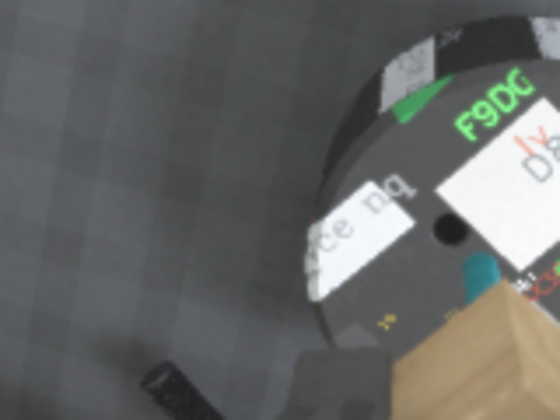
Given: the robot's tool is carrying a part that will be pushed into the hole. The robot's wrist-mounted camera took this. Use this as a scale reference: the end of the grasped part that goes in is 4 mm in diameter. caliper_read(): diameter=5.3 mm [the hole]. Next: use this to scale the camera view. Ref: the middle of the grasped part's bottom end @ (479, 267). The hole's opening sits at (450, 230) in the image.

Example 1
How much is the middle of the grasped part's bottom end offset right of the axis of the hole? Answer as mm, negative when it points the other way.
3.5
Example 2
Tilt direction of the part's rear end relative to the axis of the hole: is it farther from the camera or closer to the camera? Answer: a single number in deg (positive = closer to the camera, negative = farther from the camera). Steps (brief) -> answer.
Tip at (479, 267)
30 mm back along its center line: (503, 409)
If it were straight, that would be at (492, 402)
The difference has a component of 8.3 px farther from the camera
At about 8.55 px/mm, that's 8.3 / 8.55 = 1.0 mm
Its rear end leans asin(1.0 / 30) = 2° that way, so its tip points closer to the camera
Answer: -2
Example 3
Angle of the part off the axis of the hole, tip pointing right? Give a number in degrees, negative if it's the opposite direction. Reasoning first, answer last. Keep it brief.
Tip at (479, 267)
30 mm back along its center line: (503, 409)
If it were straight, that would be at (492, 402)
The difference has a component of 10.5 px right
At about 10.69 px/mm, that's 10.5 / 10.69 = 1.0 mm
Its rear end leans asin(1.0 / 30) = 2° that way, so its tip points left
Answer: -2
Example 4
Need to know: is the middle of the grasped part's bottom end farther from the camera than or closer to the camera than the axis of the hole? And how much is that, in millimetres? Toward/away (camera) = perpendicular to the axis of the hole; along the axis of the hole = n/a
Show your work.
Tip at (479, 267), hole at (450, 230)
Gap along the axis ≈ 39.4 mm
Pushed straight in, it lands at (468, 150)
Its miss has a component of 79.2 px closer to the camera
Scale that way ≈ 6.16 px/mm
Offset = 79.2 / 6.16 = 12.9 mm
Answer: closer, 12.9 mm
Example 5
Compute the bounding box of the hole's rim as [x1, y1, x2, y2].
[432, 214, 468, 246]
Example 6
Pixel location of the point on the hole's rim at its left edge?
(432, 232)
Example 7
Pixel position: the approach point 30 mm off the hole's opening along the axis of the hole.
(454, 326)
